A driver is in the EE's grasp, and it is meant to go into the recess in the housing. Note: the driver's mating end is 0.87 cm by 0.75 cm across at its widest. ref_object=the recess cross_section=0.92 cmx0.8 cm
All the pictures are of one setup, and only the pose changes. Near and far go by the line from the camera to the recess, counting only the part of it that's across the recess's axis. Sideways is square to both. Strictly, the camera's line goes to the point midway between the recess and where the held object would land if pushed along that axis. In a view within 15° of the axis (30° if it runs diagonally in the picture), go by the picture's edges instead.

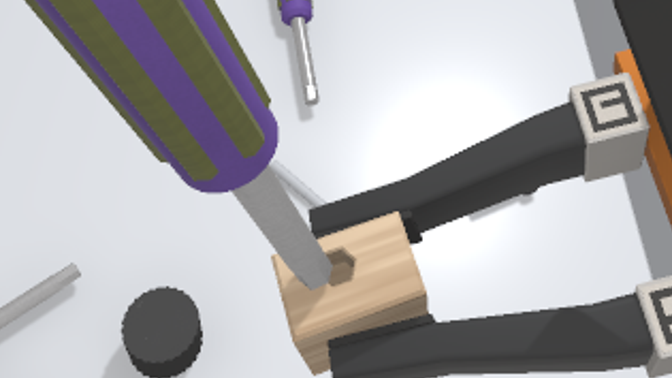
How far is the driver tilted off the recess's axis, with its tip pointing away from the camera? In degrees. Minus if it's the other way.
-8

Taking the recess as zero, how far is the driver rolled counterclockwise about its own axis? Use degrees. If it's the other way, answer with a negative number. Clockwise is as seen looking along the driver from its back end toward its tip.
2

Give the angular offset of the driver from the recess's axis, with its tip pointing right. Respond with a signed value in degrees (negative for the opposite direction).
6

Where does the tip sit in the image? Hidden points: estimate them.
[316, 273]

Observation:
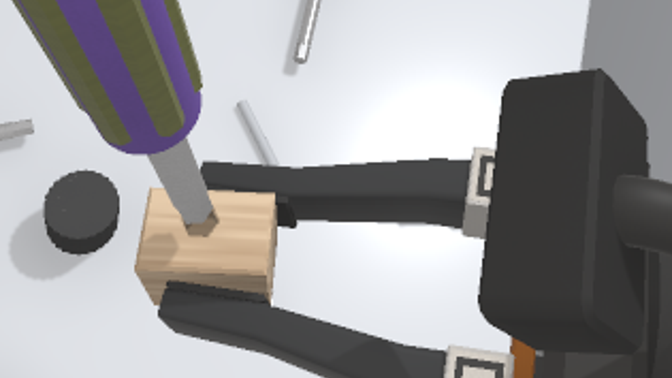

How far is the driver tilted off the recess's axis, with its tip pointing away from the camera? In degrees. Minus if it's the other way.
0

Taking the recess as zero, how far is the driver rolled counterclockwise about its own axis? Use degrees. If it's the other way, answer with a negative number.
7

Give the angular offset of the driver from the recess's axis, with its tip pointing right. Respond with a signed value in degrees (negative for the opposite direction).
3

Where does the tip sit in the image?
[195, 209]

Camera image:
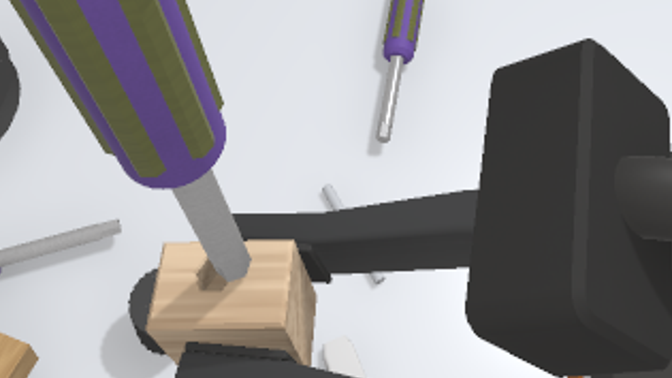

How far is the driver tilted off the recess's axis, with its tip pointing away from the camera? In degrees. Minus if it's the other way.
3

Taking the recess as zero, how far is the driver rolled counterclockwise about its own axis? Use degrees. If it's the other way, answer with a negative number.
20

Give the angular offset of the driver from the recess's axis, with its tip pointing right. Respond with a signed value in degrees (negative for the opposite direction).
-1

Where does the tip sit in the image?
[234, 266]

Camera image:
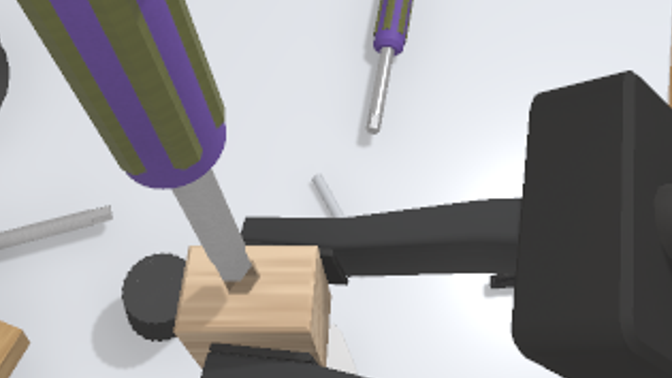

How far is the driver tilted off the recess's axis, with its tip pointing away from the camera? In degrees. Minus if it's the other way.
0

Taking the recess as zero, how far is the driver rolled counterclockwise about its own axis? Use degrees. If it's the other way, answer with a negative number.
0

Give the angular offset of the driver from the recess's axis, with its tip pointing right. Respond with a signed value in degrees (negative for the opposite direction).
0

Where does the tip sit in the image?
[234, 266]

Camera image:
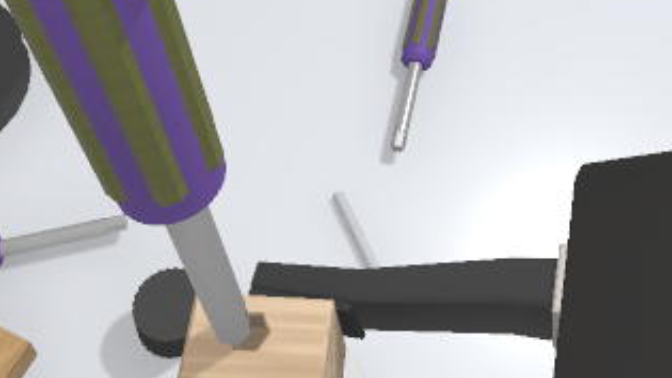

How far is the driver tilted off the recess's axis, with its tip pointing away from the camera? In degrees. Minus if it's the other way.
-7

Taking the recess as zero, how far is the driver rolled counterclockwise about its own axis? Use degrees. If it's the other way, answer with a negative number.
-11

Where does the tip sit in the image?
[234, 329]

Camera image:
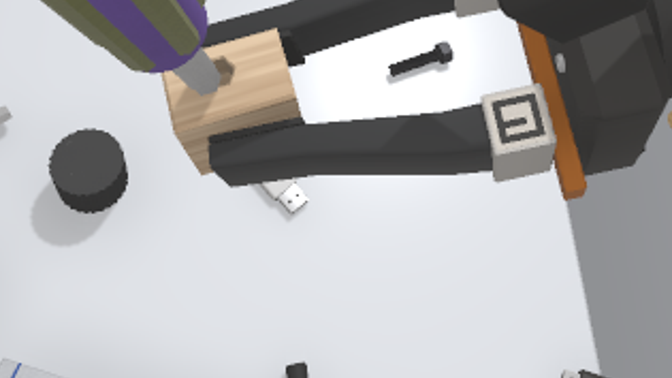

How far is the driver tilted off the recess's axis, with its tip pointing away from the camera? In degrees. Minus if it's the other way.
12

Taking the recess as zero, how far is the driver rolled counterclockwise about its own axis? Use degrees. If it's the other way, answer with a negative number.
0

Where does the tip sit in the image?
[205, 80]

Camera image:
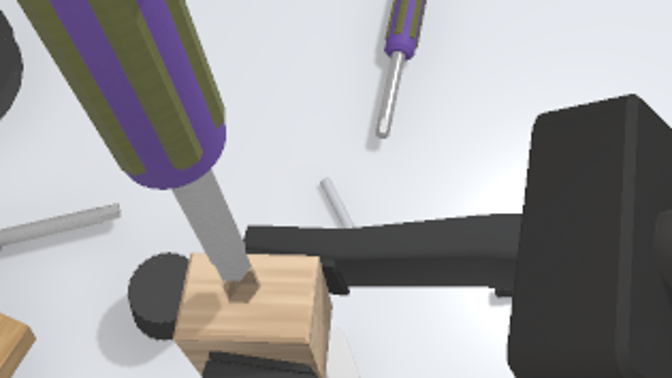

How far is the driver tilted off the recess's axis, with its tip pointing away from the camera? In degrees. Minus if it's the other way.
0

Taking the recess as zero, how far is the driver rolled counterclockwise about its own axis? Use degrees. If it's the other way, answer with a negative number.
2

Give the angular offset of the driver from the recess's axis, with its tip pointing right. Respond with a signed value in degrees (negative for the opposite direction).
0

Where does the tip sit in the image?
[234, 266]

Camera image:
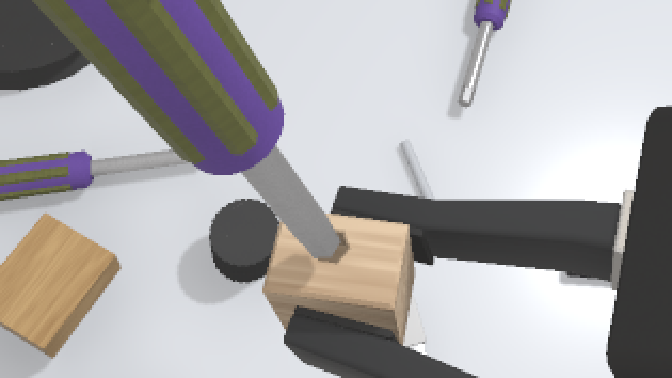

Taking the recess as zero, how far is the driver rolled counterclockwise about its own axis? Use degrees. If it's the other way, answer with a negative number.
9

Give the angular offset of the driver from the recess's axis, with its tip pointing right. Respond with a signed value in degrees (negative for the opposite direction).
8

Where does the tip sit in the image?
[324, 243]
